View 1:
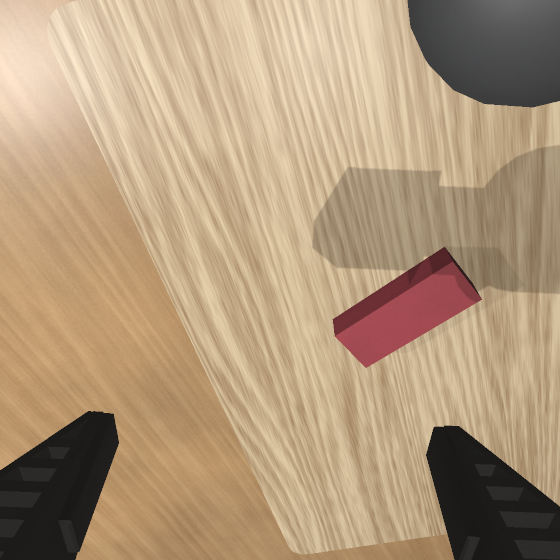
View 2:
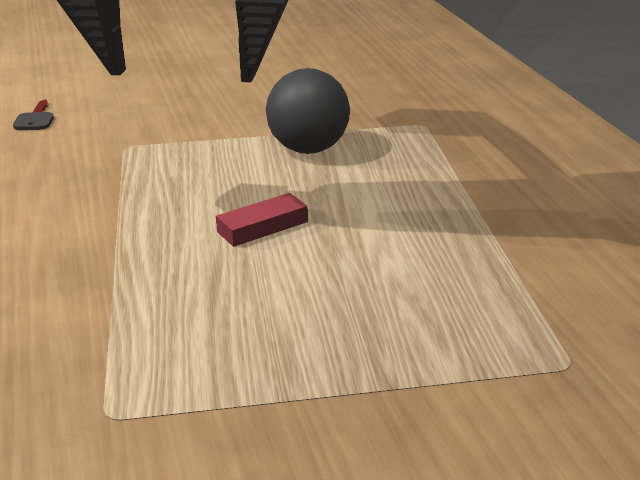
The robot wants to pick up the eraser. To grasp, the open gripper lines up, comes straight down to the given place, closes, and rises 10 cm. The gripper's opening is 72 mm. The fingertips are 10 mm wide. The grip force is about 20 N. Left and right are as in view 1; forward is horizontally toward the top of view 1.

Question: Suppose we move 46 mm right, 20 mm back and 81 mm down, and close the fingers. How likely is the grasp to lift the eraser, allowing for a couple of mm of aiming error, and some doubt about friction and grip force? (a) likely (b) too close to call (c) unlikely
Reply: a

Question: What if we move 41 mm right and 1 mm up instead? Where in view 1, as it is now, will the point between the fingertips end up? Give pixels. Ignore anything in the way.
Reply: (455, 439)

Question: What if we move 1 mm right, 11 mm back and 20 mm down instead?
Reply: (280, 404)

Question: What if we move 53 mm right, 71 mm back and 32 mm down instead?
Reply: (428, 505)

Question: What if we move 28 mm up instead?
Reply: (269, 554)

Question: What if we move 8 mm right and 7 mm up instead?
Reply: (309, 460)

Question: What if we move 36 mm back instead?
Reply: (274, 527)

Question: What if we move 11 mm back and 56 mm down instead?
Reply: (278, 326)
